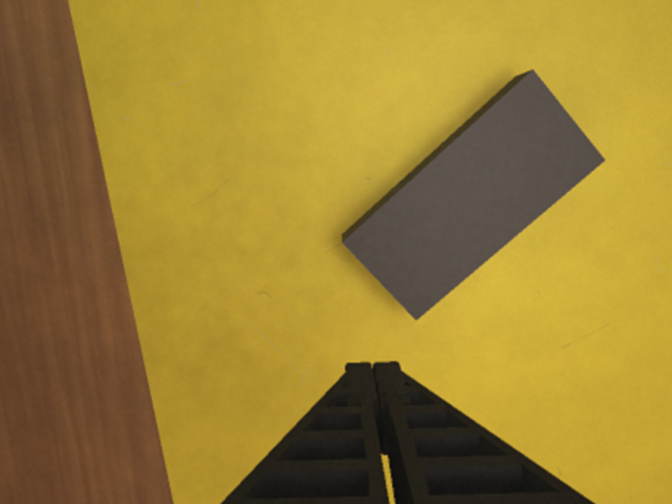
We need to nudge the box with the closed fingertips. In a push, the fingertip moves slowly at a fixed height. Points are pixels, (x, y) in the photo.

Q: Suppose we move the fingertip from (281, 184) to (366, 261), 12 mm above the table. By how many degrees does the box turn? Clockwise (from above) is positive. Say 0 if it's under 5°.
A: -20
